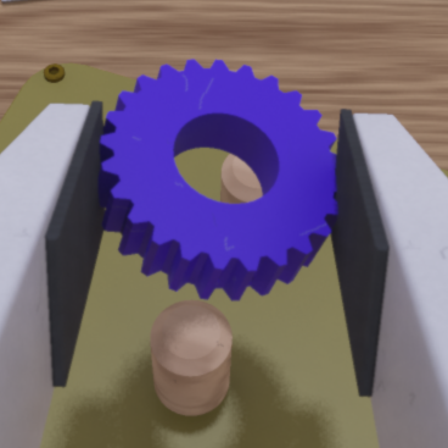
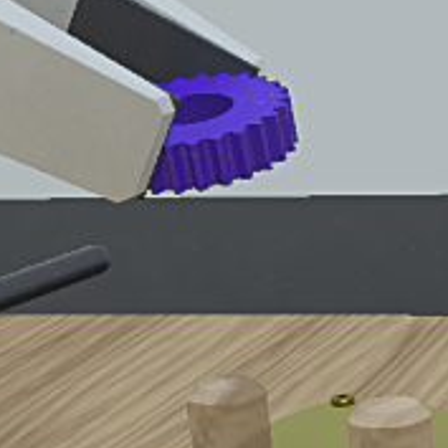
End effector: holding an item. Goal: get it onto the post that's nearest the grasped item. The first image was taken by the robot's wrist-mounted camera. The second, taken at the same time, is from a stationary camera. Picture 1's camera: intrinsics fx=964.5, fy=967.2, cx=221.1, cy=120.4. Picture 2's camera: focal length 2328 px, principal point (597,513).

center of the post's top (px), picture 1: (191,331)
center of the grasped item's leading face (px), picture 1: (212,190)
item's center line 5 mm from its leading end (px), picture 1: (221,169)
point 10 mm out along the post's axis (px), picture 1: (190,302)
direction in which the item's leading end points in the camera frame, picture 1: [-0.24, 0.59, 0.77]
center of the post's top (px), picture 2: (225,382)
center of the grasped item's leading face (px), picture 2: (201,155)
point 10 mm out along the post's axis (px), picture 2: (218,323)
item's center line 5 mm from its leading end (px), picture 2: (195,125)
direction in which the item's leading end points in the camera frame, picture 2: [0.11, 0.85, 0.51]
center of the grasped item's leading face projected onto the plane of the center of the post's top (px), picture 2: (226,386)
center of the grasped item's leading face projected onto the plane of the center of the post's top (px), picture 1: (209,323)
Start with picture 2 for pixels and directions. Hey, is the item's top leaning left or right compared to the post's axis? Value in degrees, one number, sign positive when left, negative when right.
5.3
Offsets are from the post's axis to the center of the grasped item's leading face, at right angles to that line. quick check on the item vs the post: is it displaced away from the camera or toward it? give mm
toward the camera, 3.3 mm
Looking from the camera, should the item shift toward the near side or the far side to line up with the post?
Far side
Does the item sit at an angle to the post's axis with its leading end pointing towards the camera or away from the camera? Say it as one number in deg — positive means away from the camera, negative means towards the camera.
11.3
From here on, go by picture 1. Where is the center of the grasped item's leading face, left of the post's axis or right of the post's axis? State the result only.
right
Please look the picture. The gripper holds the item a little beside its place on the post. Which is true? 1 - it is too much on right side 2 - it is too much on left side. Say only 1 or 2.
1
